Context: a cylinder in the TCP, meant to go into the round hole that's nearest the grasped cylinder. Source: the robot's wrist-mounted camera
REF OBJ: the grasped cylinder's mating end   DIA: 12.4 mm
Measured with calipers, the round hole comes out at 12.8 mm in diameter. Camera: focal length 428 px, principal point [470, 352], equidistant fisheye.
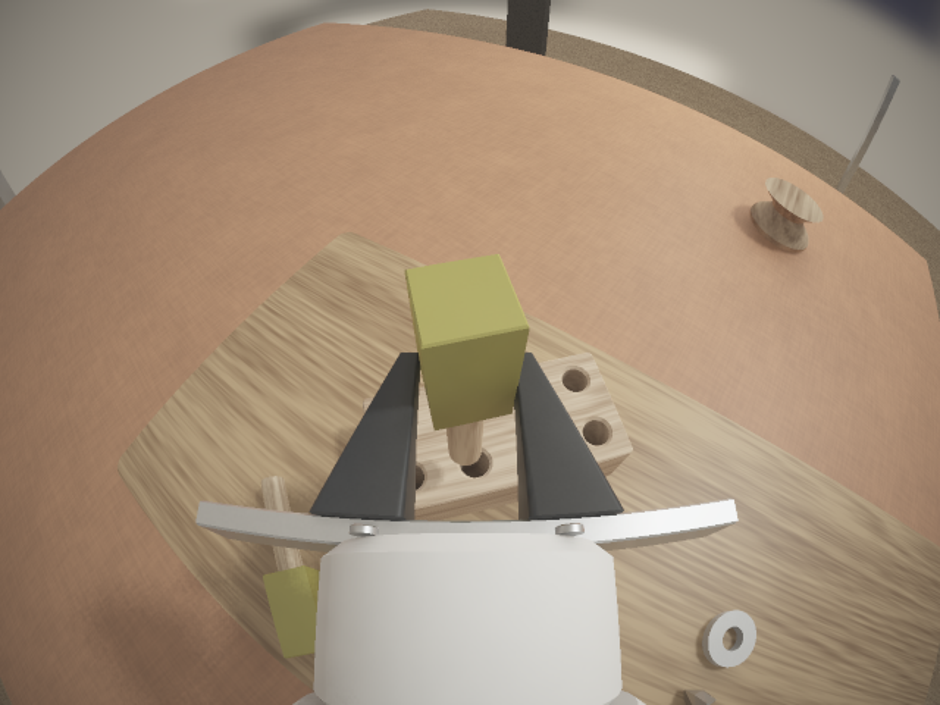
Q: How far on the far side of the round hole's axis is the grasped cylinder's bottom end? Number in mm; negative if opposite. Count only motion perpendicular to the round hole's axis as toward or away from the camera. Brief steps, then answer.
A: Tip at [465, 450], round hole at [474, 462]
Gap along the axis ≈ 22.9 mm
Pushed straight in, it lands at [465, 469]
Its miss has a component of 6.8 px nearer to the camera
Scale that way ≈ 2.2 px/mm
Offset = 6.8 / 2.2 = 3.1 mm
Answer: -3.1
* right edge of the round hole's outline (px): [489, 462]
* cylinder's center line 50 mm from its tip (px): [464, 384]
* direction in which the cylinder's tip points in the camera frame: [-0.01, 0.56, 0.83]
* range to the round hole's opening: 18.4 cm
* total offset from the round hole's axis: 5.0 mm
